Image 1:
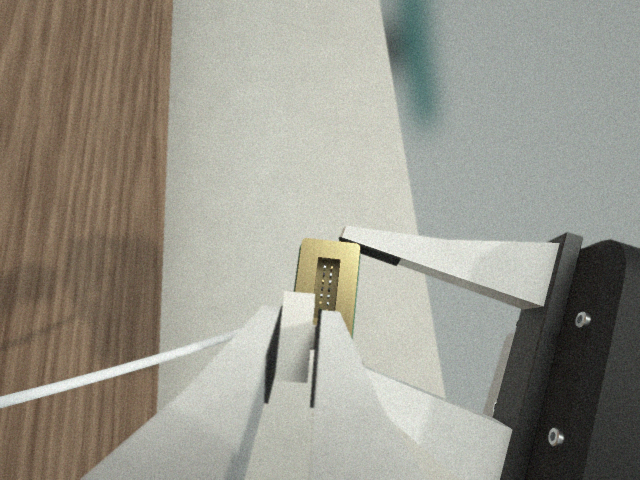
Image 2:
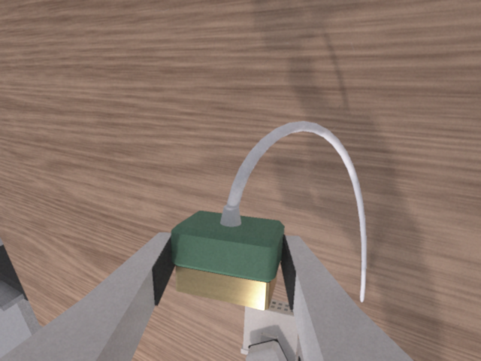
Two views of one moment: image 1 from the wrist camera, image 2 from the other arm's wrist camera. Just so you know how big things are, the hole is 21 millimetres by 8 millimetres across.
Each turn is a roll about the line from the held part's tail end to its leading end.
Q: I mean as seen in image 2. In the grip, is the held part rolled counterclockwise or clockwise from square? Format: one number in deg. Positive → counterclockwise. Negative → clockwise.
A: 0
